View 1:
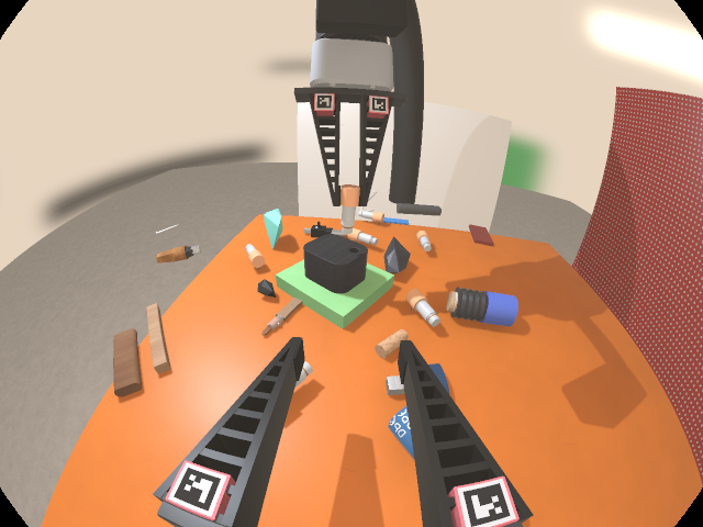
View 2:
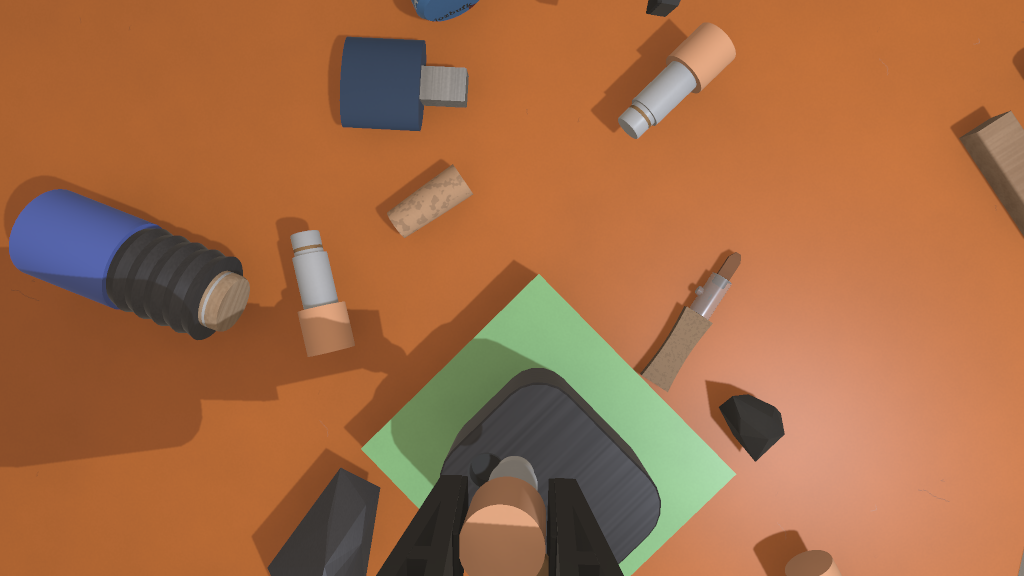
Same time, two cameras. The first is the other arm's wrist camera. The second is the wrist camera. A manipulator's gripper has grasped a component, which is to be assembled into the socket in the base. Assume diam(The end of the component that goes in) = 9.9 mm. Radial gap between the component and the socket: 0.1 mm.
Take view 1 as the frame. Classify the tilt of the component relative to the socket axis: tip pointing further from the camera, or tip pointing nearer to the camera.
nearer
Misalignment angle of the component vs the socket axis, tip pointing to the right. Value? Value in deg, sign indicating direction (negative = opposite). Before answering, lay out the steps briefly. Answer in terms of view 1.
Tip at (347, 231)
30 mm back along its center line: (349, 200)
If it were straight, that would be at (348, 200)
The difference has a component of 1.1 px to the right
At about 1.15 px/mm, that's 1.1 / 1.15 = 1.0 mm
Its back end leans asin(1.0 / 30) = 2° that way, so its tip points to the left
=> -2
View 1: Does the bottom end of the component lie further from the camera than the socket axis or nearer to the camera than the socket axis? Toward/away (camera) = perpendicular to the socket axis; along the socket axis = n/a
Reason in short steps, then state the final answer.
View 1: tip at (347, 231), socket at (354, 250)
View 2: tip at (514, 474), socket at (486, 471)
Let g be the gap along the axis, d the offset away from view 1's camera, and s the offset to the right in view 1
s ≈ -7.9 mm
In view 1 it looks 16.4 mm out along the axis: 0.88 g + 0.48 d + 0.01 s = 16.4
In view 2 it looks -1.0 mm out along the axis: 0.29 g + 0.95 d + 0.08 s = -1.0
Solving: g = 22.7 mm, d = -7.3 mm
=> nearer
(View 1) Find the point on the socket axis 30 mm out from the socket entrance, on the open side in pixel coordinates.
(356, 221)
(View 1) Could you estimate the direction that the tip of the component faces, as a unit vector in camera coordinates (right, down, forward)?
[-0.08, 0.86, 0.50]
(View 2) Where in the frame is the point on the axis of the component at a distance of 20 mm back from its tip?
(509, 503)
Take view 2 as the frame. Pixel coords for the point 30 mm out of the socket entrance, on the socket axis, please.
(477, 508)
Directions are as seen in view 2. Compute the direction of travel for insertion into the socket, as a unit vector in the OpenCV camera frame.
[0.03, 0.00, 1.00]
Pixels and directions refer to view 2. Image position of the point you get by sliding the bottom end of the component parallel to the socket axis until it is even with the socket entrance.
(516, 450)
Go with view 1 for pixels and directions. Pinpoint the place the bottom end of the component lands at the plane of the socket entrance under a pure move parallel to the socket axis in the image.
(346, 253)
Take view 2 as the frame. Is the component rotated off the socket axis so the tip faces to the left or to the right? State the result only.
right
